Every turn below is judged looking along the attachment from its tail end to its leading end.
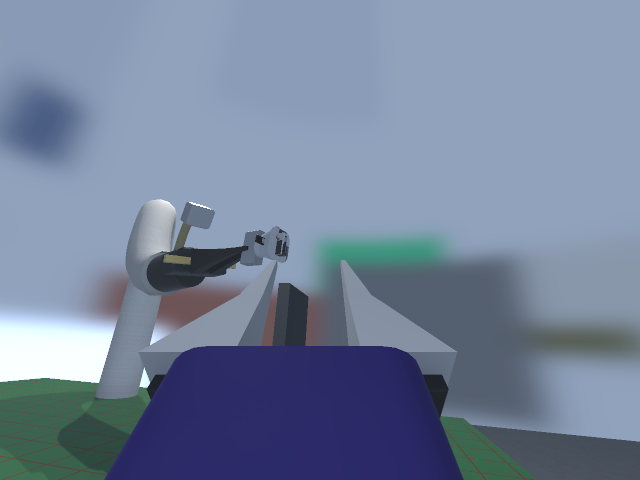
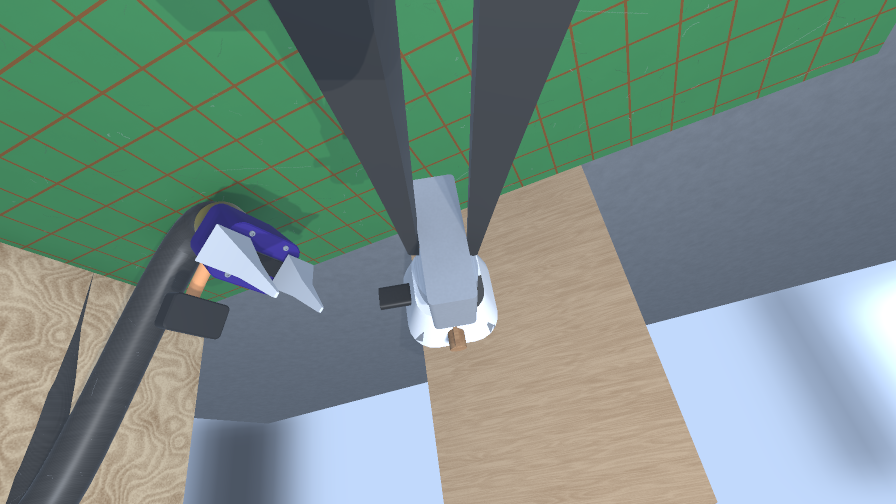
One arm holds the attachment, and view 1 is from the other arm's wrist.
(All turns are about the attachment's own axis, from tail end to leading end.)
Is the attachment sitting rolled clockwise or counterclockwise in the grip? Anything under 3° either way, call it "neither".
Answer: counterclockwise

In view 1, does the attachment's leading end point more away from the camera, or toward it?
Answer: toward
